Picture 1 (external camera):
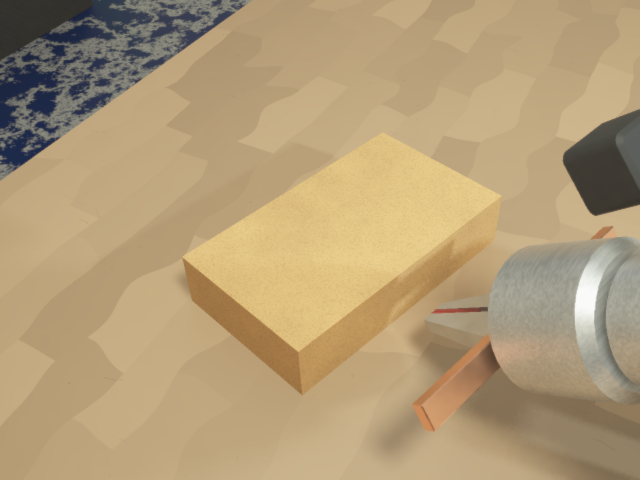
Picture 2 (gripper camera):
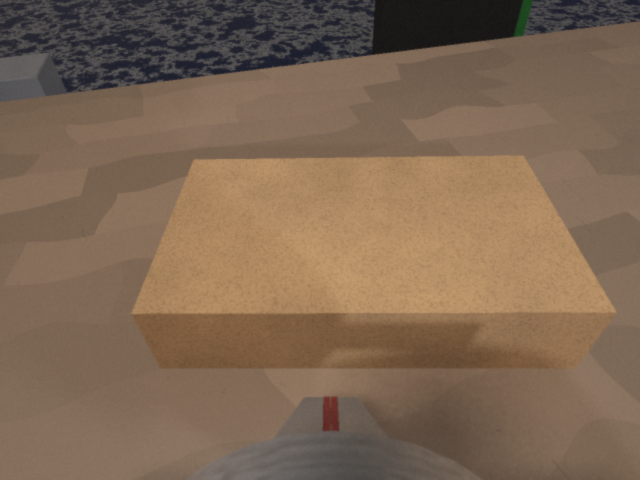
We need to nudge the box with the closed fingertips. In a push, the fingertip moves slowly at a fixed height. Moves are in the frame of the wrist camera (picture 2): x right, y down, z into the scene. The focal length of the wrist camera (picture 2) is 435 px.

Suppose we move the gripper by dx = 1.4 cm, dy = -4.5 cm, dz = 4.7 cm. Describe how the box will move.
It slides along with almost no turn.

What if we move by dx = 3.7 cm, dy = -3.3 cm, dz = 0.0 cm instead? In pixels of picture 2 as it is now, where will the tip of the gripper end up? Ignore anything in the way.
(466, 286)

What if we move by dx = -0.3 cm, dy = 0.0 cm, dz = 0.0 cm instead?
(319, 406)

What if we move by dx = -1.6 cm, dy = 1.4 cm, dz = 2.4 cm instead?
(280, 420)

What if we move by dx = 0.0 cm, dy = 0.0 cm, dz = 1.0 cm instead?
(329, 391)

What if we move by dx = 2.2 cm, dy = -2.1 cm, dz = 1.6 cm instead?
(399, 319)
